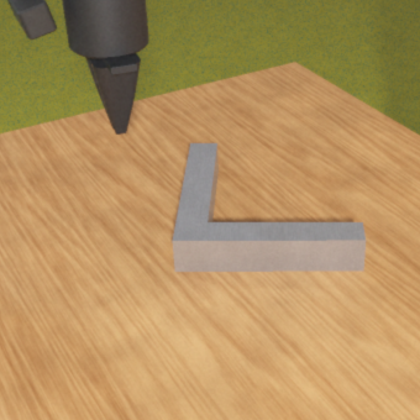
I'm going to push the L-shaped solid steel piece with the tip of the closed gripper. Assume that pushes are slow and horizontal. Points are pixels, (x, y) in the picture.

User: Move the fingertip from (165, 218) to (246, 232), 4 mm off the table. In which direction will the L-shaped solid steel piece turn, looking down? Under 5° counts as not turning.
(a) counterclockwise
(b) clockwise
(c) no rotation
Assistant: c
